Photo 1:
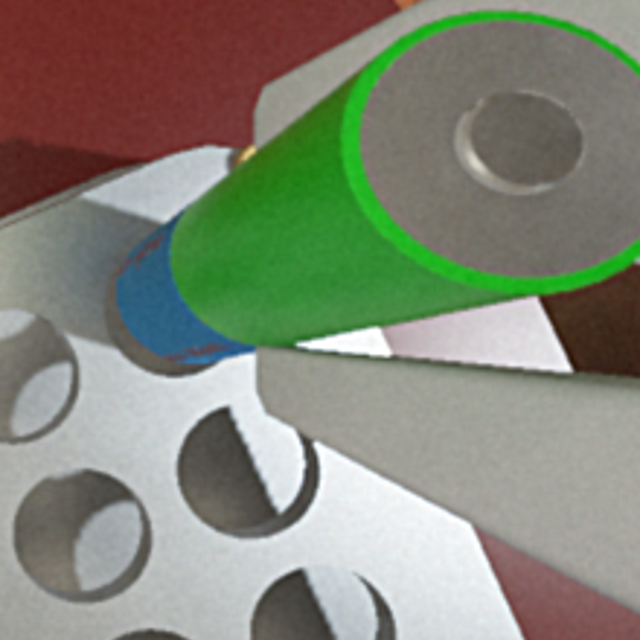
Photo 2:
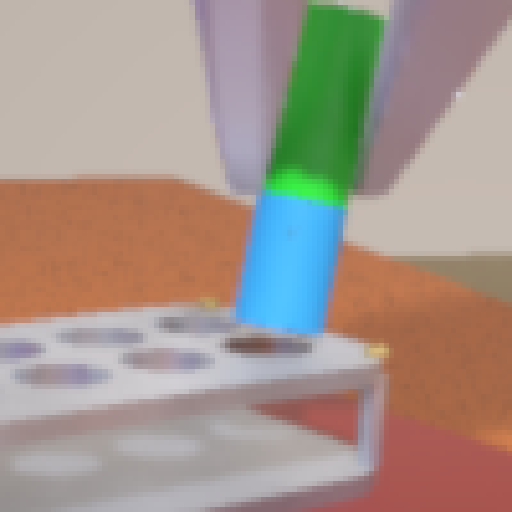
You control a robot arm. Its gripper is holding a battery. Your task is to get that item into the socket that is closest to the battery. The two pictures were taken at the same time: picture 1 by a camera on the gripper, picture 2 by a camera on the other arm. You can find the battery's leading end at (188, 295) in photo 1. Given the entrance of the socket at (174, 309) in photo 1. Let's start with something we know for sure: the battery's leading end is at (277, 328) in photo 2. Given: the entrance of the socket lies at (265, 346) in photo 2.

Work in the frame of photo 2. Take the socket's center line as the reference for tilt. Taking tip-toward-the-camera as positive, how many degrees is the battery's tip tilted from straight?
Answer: 9 degrees
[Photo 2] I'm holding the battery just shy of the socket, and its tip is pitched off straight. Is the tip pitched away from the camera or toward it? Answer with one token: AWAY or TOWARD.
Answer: TOWARD
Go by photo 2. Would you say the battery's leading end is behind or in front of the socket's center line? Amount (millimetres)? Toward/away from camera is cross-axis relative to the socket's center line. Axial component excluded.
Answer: behind, 0.3 mm
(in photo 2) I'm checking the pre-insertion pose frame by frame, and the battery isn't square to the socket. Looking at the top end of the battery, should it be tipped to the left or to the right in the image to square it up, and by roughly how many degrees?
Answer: To the left, about 9°
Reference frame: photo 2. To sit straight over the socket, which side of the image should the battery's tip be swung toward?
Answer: Right
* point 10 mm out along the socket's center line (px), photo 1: (207, 314)
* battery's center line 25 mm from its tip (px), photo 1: (261, 261)
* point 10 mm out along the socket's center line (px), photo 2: (267, 297)
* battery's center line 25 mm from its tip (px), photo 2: (302, 205)
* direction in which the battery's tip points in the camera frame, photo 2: [-0.20, 0.97, 0.11]
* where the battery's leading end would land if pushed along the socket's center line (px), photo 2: (276, 346)
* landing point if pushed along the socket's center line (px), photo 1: (177, 293)
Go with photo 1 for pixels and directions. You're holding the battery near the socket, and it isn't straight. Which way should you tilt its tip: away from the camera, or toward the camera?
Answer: toward
